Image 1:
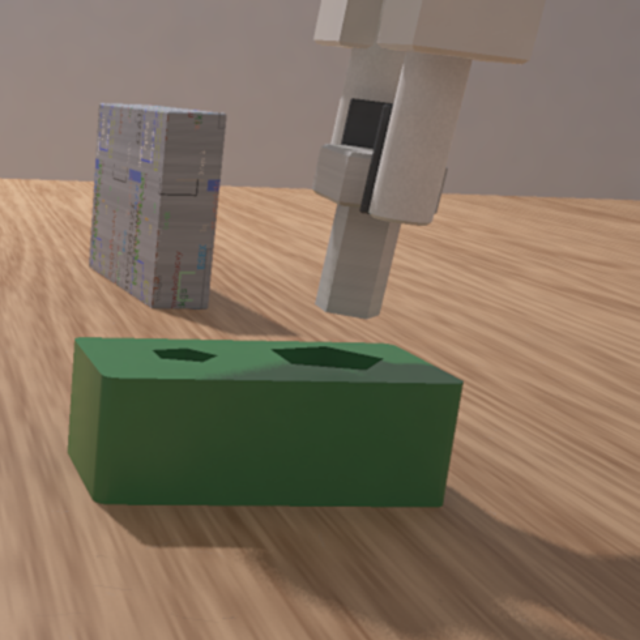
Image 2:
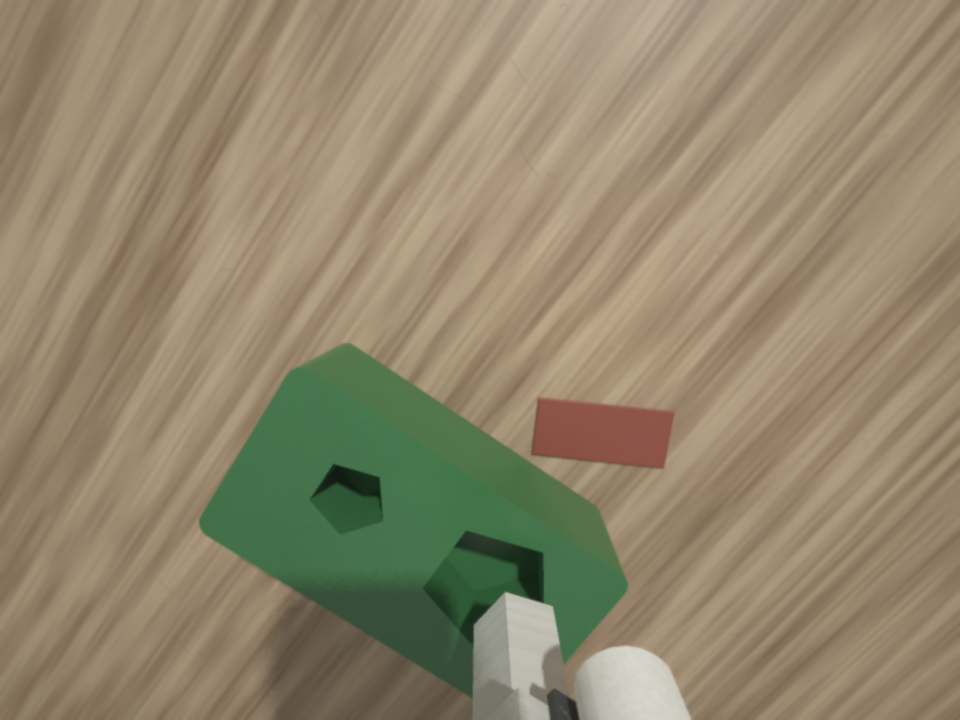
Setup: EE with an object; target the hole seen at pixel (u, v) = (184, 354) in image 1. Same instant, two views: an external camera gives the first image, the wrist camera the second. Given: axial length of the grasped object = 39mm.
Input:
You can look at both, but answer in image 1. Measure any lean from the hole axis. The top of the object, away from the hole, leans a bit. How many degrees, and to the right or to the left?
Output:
5° to the right
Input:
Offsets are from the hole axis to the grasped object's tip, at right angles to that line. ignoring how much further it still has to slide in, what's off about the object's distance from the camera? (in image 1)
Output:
it's too far
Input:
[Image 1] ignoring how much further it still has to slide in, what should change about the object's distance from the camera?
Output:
make it closer
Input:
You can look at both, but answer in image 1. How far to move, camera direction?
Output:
16 mm toward the camera.
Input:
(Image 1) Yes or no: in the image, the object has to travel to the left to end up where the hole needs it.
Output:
Yes
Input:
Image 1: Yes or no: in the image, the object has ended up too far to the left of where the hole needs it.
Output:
No
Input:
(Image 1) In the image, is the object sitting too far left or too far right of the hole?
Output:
Right
